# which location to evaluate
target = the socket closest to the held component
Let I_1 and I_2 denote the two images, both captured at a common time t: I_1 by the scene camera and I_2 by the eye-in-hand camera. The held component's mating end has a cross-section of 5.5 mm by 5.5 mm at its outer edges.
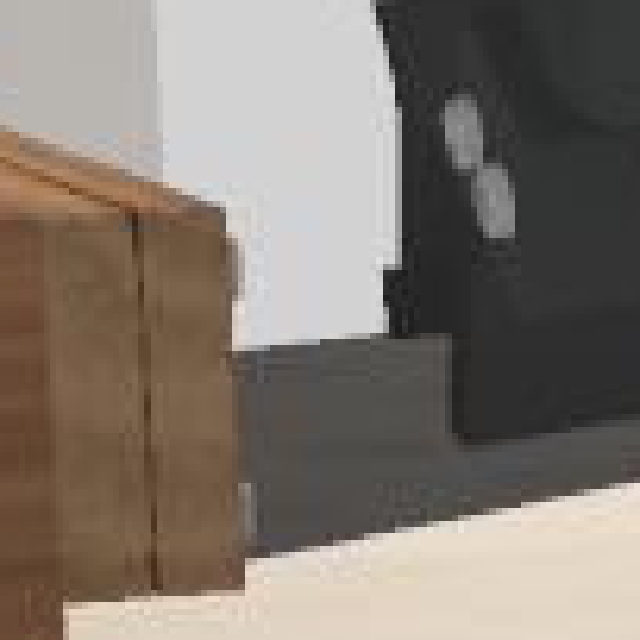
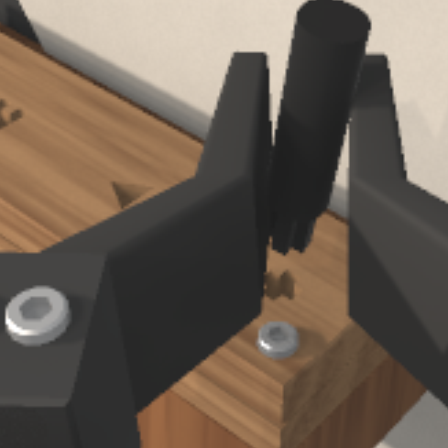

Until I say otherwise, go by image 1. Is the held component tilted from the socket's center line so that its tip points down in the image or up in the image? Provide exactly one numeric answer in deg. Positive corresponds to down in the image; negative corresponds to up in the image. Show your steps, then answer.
Tip at (385, 303)
10 mm back along its center line: (508, 292)
If it were straight, that would be at (506, 294)
The difference has a component of 1.1 px up in the image
At about 12.35 px/mm, that's 1.1 / 12.35 = 0.1 mm
Its tail end leans asin(0.1 / 10) = 1° that way, so its tip points down in the image
Answer: +1

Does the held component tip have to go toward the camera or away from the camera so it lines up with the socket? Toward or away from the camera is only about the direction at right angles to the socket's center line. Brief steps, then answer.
Image 1: tip at (385, 303), socket at (206, 368)
Image 2: tip at (288, 239), socket at (280, 285)
Let g be the gap along the axis, d the offset away from image 1's camera, and s the offset downward in image 1
s ≈ -4.2 mm
In image 1 it looks 14.9 mm out along the axis: 0.98 g - 0.19 d = 14.9
In image 2 it looks 0.6 mm across the axis (right is positive): -0.73 d + 0.68 s = 0.6
Solving: g = 14.3 mm, d = -4.7 mm
Answer: away

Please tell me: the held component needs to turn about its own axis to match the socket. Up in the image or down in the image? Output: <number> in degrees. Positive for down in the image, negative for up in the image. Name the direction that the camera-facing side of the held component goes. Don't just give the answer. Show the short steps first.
Across its tip, its midline runs from (384, 270) to (387, 335)
Matched to the socket, that would run from (383, 269) to (388, 337)
So it's rolled about 11° down in the image
Answer: -11

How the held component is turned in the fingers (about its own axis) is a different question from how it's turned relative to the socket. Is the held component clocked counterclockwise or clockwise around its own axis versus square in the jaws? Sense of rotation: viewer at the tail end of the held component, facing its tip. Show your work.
Across its tip, its midline runs from (384, 270) to (387, 335)
Square in the fingers, that would run from (385, 277) to (386, 328)
So it's rolled about 25° clockwise
Answer: clockwise

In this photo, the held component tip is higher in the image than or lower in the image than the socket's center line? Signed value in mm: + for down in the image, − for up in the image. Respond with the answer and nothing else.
-4.2

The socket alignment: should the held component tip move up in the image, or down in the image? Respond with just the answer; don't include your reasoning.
down
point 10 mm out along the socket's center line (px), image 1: (326, 359)
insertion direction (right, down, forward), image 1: [-0.99, 0.08, -0.14]
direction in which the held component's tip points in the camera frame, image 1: [-1.00, 0.08, 0.00]
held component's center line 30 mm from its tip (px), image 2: (325, 61)
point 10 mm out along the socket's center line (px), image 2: (283, 231)
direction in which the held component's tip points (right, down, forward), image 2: [-0.16, 0.76, 0.63]
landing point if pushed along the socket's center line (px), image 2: (283, 318)
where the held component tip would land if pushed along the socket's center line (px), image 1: (213, 315)

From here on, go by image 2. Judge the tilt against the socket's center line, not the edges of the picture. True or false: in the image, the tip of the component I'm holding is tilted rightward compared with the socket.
False

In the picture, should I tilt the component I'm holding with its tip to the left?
No
